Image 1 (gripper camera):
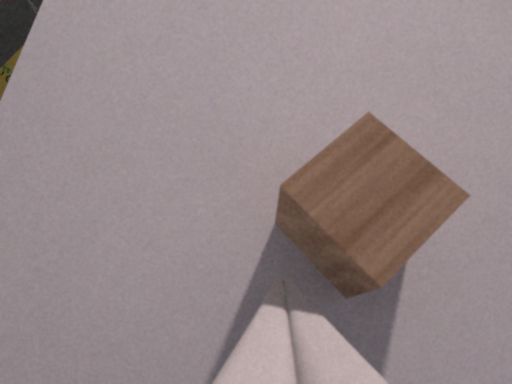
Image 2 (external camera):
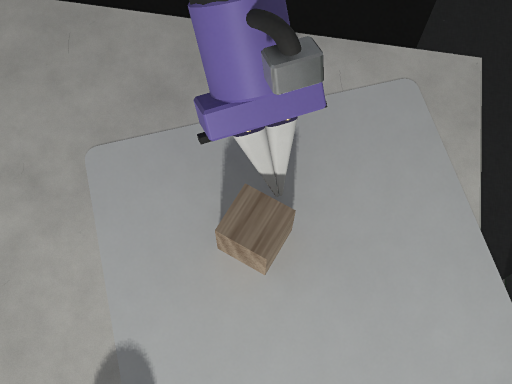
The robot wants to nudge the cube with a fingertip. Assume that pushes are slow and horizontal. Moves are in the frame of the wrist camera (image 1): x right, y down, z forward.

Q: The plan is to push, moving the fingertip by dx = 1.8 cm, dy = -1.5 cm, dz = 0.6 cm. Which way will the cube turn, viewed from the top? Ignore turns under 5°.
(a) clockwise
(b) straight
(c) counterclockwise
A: b

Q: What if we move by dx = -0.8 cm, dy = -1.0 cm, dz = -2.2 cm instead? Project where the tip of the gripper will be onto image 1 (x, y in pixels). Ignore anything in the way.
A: [265, 270]

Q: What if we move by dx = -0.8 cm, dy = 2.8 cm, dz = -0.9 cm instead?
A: [264, 357]
